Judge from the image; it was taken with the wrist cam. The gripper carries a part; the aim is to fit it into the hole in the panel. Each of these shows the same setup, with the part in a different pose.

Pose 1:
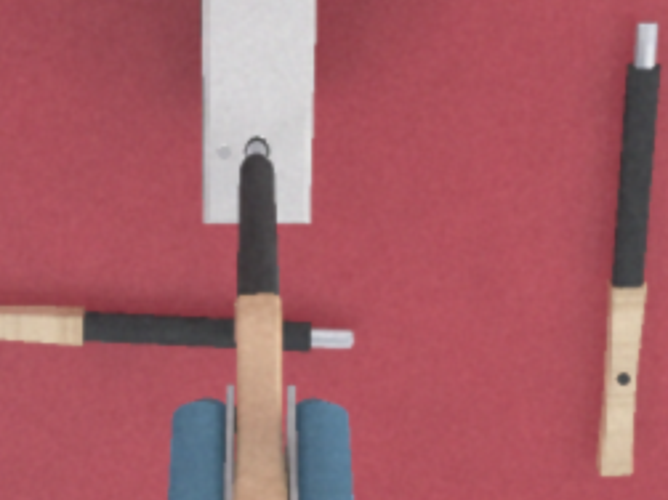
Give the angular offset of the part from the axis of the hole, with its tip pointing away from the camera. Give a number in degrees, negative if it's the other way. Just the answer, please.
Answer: 0
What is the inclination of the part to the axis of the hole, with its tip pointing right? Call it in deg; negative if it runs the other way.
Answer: 0
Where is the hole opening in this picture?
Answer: (256, 151)
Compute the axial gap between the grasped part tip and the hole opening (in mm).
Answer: 0 mm

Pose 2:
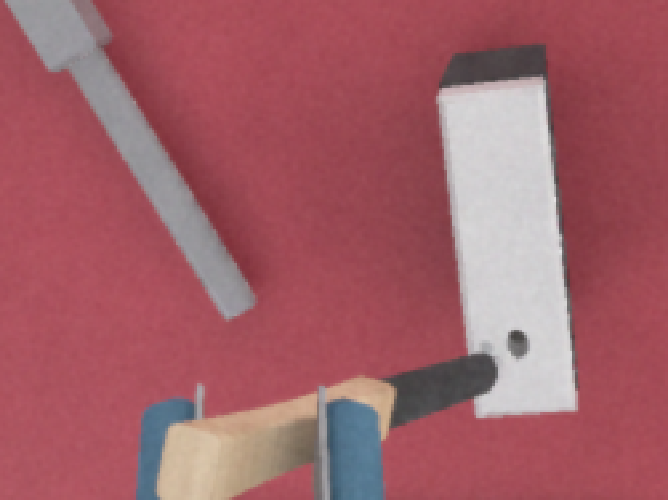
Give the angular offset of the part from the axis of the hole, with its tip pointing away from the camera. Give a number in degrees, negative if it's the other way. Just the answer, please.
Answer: 13
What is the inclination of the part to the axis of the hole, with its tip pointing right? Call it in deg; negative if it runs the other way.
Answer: 15
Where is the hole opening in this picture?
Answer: (517, 344)
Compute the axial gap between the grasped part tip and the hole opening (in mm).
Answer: 14 mm

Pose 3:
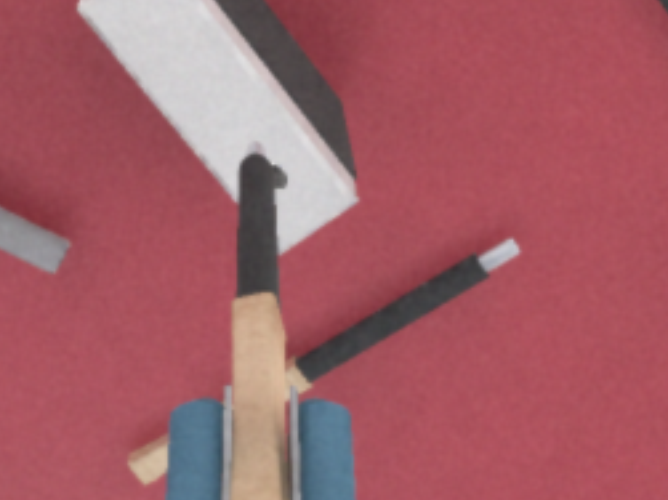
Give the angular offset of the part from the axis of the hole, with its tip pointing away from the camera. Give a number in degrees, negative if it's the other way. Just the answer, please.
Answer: 0
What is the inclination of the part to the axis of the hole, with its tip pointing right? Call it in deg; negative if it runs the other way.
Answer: 0
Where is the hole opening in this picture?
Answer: (274, 177)
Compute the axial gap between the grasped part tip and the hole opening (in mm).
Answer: 16 mm

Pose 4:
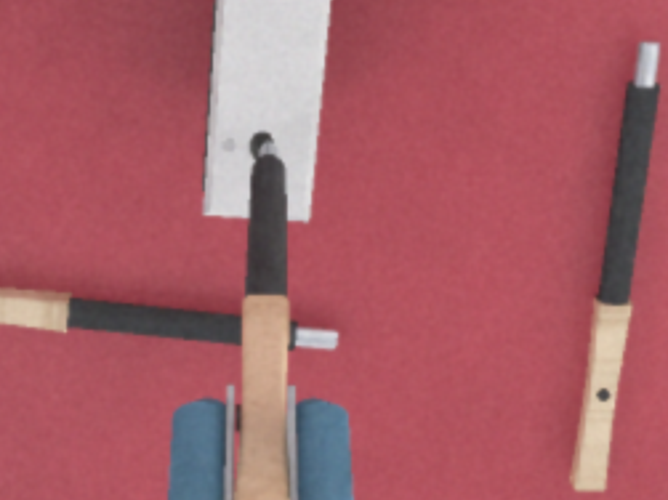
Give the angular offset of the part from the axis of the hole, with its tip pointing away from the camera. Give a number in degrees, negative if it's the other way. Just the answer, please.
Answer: 0
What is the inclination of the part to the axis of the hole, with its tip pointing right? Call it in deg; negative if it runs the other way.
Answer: 1
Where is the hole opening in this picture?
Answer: (261, 146)
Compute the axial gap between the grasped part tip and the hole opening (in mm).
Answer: 0 mm

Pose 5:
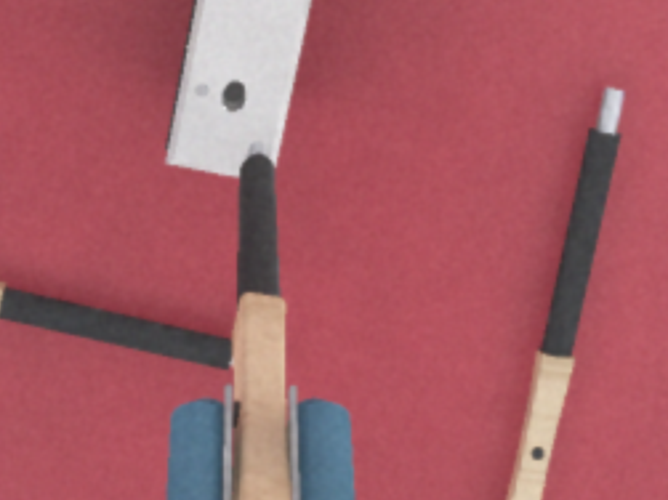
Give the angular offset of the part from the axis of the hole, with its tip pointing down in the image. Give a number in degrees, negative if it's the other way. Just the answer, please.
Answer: -8
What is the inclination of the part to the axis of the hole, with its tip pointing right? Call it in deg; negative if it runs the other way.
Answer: 1
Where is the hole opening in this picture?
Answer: (234, 96)
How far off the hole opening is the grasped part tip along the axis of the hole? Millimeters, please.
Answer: Unclear from nearly end-on: probably 0 to 14 mm. A side view would help.

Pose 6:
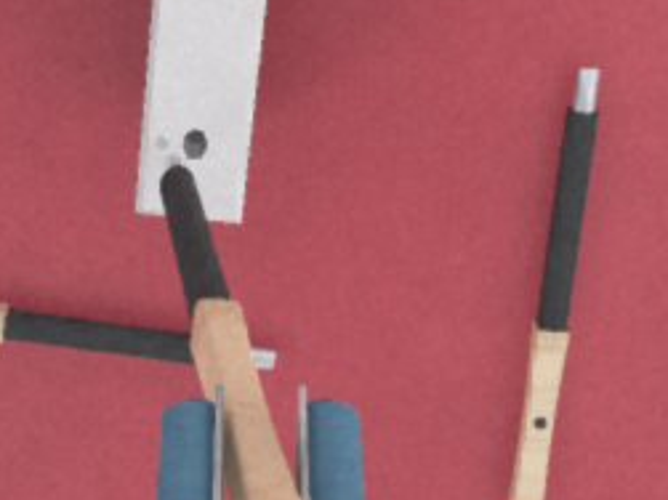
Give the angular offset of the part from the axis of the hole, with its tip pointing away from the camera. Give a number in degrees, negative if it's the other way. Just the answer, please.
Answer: -1
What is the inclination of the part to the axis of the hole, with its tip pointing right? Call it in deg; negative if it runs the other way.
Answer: -8
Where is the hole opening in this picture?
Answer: (194, 144)
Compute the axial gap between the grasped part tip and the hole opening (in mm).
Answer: 2 mm

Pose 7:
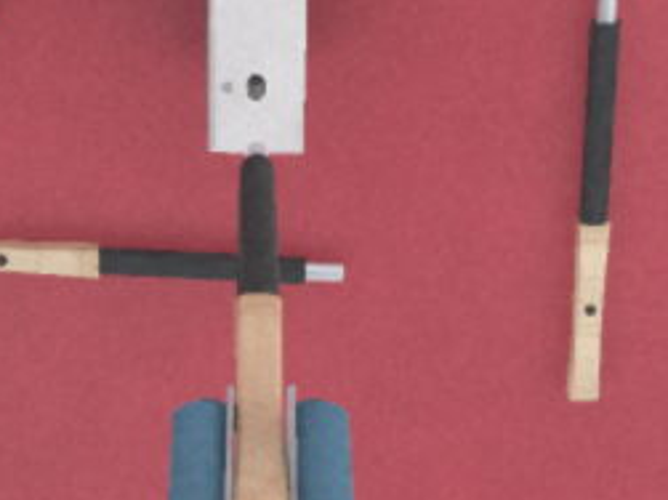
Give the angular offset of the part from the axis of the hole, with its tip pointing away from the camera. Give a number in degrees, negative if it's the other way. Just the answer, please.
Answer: 0
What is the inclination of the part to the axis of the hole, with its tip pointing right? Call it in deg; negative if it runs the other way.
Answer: 0
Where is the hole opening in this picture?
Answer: (256, 87)
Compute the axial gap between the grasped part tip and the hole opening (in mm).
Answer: 29 mm

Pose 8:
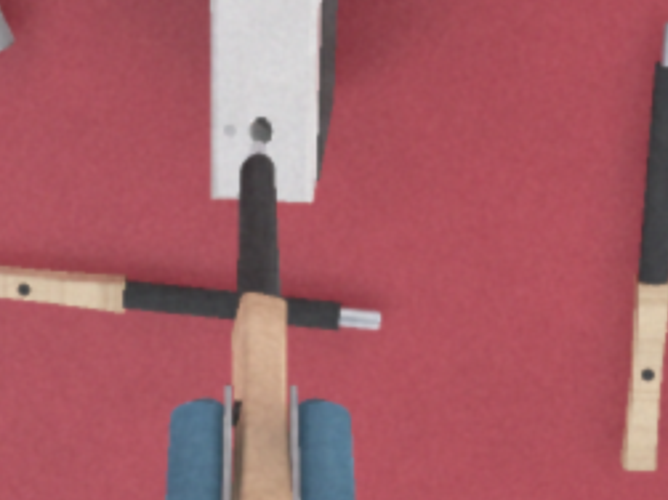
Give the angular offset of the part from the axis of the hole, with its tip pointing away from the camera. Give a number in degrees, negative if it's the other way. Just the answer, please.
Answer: 2
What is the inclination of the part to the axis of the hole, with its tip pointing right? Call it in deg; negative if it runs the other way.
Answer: -6
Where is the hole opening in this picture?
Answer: (261, 131)
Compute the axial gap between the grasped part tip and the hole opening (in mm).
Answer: 11 mm
